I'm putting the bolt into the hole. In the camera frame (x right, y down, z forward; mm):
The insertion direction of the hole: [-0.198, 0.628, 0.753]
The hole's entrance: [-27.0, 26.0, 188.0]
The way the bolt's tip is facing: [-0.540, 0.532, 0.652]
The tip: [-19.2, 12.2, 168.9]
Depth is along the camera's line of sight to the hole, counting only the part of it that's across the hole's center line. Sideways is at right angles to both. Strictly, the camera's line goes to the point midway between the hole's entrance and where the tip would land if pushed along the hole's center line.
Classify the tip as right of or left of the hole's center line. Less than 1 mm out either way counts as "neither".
right
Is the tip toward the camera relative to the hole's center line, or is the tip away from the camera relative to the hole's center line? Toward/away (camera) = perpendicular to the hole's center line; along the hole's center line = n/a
toward
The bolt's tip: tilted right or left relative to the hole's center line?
left
